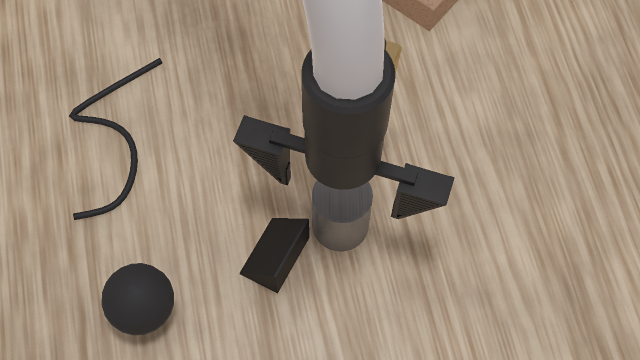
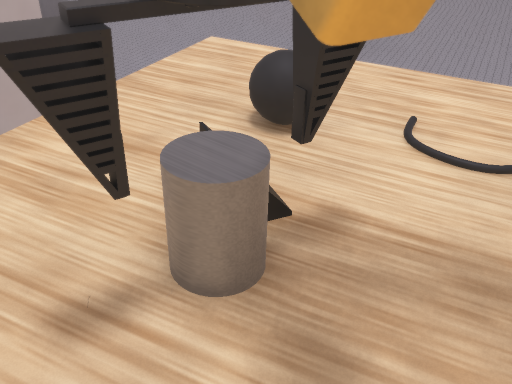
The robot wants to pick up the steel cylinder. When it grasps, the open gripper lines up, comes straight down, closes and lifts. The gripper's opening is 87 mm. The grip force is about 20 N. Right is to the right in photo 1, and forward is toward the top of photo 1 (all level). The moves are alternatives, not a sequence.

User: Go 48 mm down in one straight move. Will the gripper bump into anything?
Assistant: No

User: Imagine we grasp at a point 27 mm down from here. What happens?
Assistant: It's held firmly, and lifts cleanly.

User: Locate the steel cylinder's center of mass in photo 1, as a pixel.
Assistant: [341, 210]

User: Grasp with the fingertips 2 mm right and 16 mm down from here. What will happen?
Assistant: It's held firmly, and lifts cleanly.

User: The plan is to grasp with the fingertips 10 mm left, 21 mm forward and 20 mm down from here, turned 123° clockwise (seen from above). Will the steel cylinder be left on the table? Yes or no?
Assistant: Yes

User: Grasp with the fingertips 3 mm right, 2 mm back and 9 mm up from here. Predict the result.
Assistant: The fingers miss it, and close on air.
